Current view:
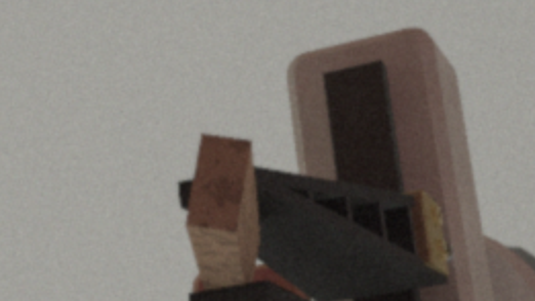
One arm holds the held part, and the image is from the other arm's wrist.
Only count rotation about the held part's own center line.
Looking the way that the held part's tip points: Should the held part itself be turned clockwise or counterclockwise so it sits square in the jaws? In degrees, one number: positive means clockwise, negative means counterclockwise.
15.0

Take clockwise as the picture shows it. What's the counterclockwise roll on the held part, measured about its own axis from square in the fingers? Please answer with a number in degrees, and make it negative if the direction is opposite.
-15.0

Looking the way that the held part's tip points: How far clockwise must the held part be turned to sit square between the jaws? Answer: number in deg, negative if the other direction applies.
15.0
